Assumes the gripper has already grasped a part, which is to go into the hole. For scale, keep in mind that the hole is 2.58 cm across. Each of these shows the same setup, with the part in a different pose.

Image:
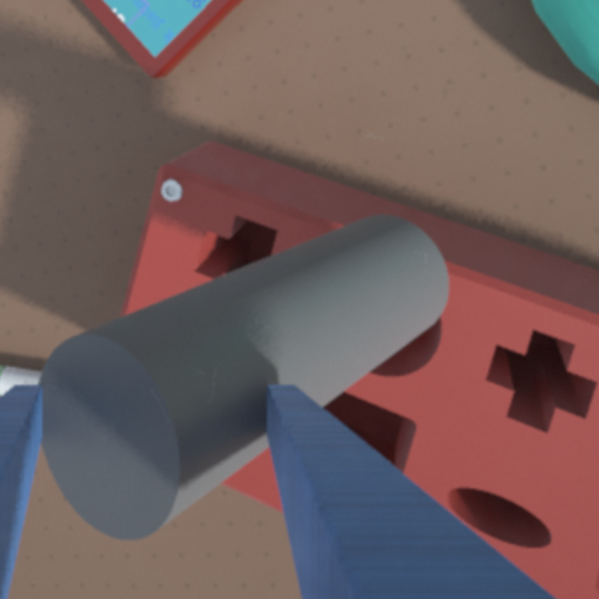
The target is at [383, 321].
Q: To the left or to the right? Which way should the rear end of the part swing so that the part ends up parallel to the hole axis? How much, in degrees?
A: right, 20 deg
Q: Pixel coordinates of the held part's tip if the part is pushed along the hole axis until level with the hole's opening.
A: [393, 256]

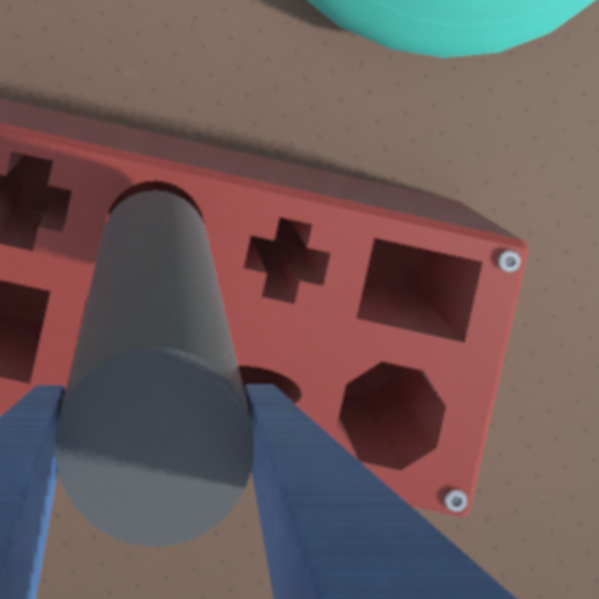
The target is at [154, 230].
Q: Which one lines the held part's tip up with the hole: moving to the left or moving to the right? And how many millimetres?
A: 0.0 mm
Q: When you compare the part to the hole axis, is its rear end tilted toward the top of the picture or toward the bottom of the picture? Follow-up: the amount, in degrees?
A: 0 deg
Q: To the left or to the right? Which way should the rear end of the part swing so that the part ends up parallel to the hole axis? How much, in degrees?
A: 0 deg
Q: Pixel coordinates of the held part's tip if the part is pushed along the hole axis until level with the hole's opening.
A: [154, 230]
